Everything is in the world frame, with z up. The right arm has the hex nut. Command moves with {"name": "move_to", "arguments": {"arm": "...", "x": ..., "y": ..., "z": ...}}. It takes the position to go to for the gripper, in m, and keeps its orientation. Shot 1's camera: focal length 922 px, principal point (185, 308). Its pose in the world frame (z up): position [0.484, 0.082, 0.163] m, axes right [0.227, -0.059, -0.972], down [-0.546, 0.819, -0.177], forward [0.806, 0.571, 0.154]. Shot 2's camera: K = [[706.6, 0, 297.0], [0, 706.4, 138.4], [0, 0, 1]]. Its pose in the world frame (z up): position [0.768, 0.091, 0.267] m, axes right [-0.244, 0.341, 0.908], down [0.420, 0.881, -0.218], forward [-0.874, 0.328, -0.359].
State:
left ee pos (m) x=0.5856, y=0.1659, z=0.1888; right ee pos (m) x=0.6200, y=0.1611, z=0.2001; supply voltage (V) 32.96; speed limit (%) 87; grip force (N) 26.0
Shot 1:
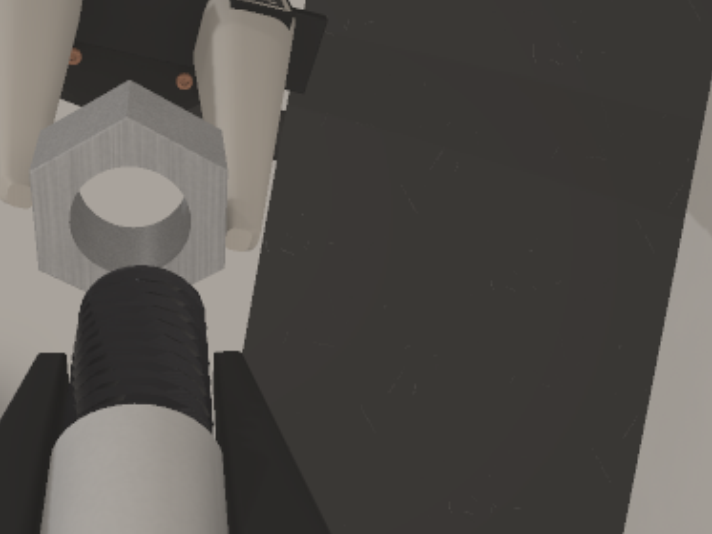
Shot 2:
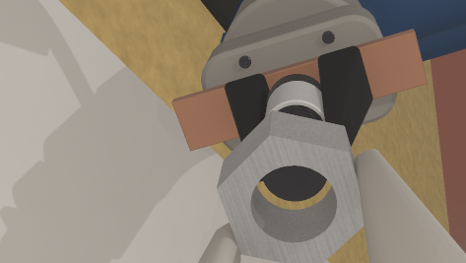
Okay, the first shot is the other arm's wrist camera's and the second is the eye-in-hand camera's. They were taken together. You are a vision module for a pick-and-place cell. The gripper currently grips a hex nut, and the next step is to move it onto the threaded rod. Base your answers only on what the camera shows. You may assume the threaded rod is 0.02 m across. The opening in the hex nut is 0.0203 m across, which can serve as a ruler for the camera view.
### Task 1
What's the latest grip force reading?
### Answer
26.0 N
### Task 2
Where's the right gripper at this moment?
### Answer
x=0.6200, y=0.1611, z=0.2001
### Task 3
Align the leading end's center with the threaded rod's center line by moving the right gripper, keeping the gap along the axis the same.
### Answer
{"name": "move_to", "arguments": {"arm": "right", "x": 0.6206, "y": 0.1675, "z": 0.1977}}
